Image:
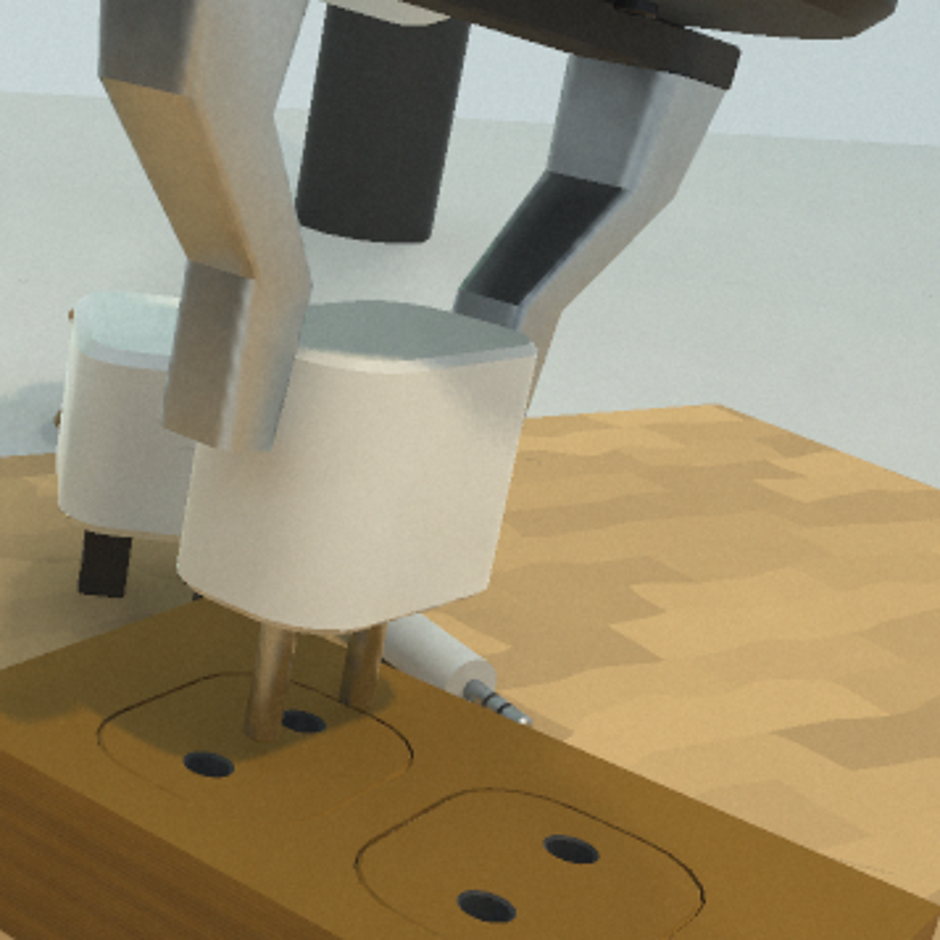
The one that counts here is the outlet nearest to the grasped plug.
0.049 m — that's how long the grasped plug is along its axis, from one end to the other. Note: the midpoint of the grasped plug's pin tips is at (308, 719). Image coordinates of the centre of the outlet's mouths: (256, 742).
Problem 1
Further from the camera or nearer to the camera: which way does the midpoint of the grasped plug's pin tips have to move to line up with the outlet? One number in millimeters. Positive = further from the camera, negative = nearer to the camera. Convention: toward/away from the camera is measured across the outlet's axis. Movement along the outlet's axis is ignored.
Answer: -5.0
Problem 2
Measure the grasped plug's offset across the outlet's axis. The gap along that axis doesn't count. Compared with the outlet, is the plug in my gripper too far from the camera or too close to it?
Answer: It's too far from the camera.
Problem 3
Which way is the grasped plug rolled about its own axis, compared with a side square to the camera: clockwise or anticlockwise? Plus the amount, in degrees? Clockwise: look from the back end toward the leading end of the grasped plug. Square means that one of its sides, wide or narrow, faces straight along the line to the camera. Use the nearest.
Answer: 33 deg clockwise
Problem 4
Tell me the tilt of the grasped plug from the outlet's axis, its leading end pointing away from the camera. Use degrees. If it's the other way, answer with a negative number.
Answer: -2
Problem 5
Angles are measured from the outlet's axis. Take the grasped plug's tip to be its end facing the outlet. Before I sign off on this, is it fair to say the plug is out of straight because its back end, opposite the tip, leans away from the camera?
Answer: Yes
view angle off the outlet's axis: 64 deg
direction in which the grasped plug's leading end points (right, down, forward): [-0.12, 0.95, 0.28]
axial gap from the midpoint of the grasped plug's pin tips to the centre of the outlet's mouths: 1.9 mm
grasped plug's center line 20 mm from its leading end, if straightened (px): (335, 569)
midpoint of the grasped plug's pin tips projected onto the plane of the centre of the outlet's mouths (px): (306, 733)
